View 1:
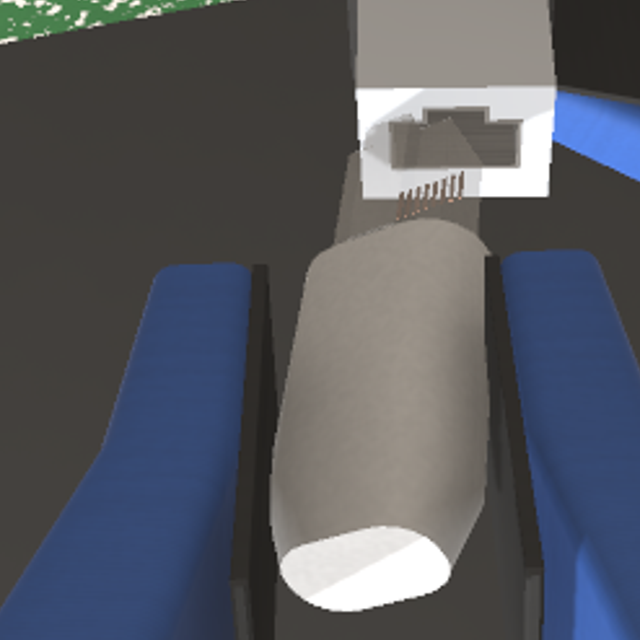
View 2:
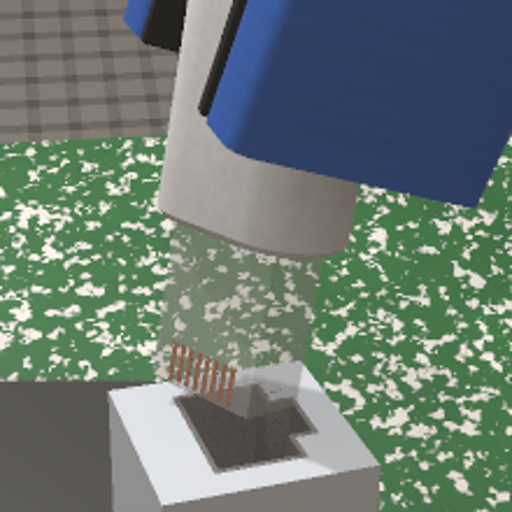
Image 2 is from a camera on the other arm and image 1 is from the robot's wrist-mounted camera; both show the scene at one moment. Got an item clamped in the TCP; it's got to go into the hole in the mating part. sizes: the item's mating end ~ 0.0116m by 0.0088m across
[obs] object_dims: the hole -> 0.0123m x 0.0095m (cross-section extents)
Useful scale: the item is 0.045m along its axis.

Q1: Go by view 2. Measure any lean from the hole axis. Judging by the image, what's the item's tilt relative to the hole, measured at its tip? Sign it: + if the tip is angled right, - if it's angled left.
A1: -9.4°
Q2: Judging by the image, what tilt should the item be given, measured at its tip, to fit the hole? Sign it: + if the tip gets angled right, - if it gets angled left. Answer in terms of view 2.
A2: 9.4°
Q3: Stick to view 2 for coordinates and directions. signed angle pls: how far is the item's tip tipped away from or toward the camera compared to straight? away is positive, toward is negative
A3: -8.9°
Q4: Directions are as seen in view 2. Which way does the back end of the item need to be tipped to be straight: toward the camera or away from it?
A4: The back end needs to be tipped toward the camera.
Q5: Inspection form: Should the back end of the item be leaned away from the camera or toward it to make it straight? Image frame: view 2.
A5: The back end should be leaned 8.9° toward the camera.
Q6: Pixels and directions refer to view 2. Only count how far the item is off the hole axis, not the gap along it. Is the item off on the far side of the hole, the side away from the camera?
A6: Yes
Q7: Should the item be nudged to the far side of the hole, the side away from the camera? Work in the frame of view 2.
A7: No
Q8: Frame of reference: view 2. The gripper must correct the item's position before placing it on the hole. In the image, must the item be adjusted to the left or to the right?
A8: To the right
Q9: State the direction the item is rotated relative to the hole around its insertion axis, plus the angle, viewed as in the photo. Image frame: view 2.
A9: counterclockwise, 29.3°
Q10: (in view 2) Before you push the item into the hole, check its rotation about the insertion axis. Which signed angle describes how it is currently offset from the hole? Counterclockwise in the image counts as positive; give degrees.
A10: +29.3°
